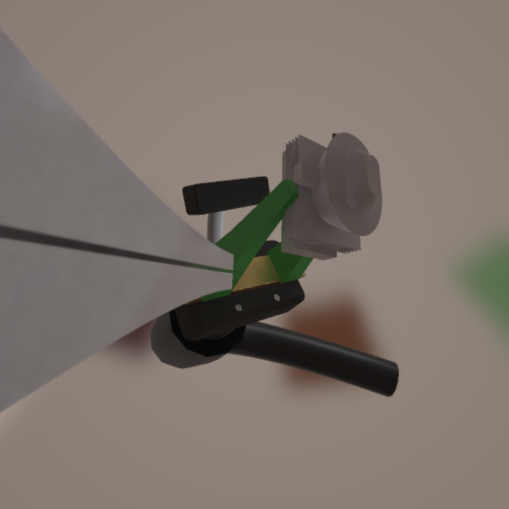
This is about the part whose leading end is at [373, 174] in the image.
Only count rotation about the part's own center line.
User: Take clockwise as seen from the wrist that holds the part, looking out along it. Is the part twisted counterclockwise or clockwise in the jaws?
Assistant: counterclockwise
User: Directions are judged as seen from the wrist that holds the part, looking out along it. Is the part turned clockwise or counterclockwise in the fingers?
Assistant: counterclockwise
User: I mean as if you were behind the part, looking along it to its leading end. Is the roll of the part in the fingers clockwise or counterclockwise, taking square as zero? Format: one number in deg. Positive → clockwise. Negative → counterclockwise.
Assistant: -16
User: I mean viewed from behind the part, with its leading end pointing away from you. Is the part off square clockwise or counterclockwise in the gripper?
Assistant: counterclockwise
